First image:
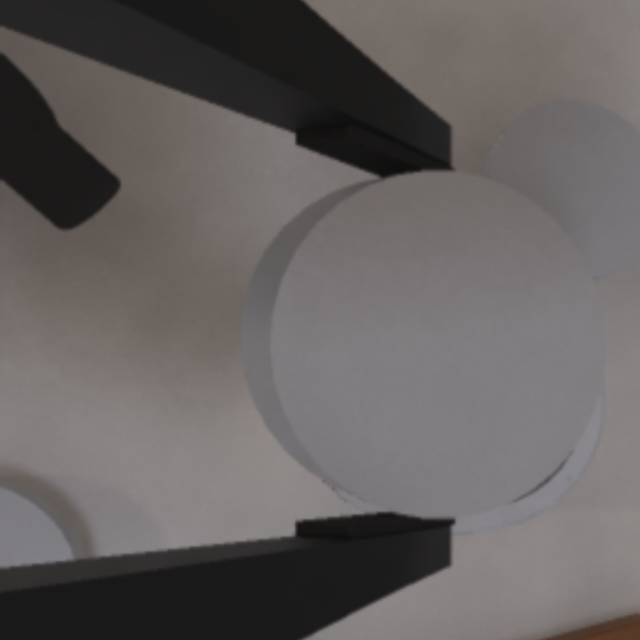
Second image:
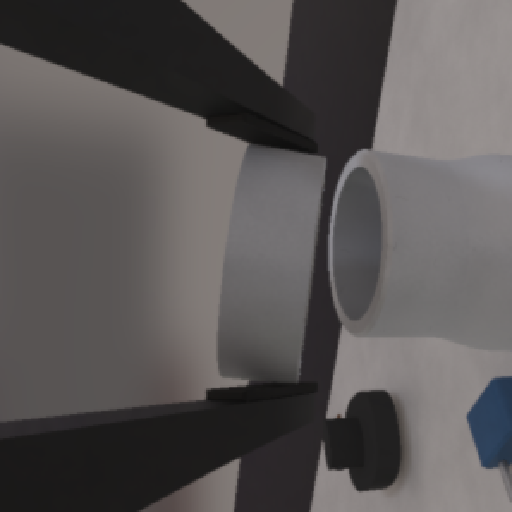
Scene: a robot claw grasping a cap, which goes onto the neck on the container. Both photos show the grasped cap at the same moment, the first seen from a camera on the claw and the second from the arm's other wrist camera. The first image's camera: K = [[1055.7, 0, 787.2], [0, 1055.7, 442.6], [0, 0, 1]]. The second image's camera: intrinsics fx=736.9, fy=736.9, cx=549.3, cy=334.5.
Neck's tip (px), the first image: (478, 400)
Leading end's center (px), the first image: (415, 343)
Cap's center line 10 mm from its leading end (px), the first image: (444, 346)
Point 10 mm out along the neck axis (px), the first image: (489, 397)
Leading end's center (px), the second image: (312, 271)
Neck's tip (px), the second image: (355, 244)
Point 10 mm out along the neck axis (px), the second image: (309, 241)
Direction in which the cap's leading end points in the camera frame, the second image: [0.94, 0.12, 0.31]
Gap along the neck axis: 12.2 mm
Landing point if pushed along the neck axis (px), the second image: (371, 274)
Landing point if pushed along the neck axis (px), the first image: (405, 349)

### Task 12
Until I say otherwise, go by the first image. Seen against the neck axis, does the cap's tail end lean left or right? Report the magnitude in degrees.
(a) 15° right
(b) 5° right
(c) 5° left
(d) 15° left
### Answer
a

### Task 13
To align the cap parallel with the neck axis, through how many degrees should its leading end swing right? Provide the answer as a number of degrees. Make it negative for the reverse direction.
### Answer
15

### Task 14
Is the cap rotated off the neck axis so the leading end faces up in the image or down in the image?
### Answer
Up

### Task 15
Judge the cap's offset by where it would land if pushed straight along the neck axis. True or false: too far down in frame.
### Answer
False

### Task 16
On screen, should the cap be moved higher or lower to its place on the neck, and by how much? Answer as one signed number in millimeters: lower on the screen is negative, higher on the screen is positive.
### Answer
-7.5 mm
